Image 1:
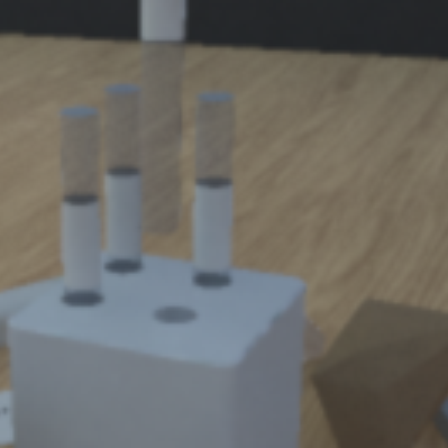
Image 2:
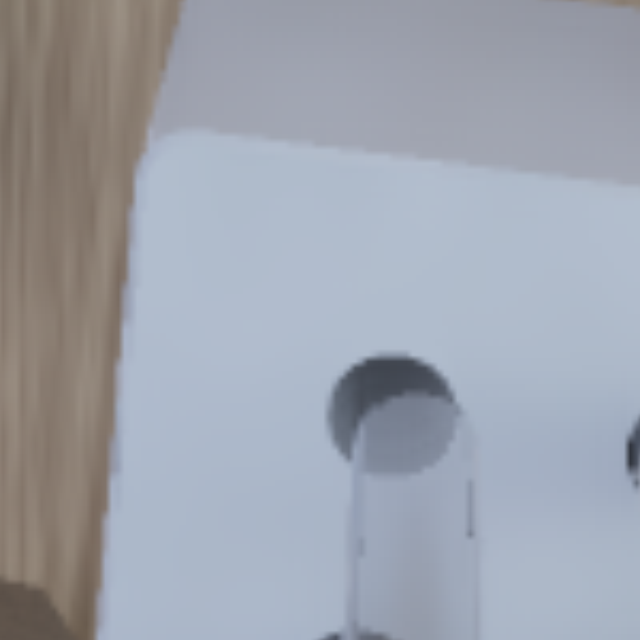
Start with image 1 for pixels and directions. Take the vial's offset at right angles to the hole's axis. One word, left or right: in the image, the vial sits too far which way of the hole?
left
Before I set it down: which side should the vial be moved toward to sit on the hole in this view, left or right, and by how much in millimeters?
Right, 3.6 millimeters
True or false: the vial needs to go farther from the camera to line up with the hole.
True
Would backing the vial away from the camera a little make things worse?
No
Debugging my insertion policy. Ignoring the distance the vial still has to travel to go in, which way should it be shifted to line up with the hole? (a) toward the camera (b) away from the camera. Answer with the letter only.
b
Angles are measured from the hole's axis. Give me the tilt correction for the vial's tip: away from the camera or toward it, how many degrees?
Away from the camera, 2.7°
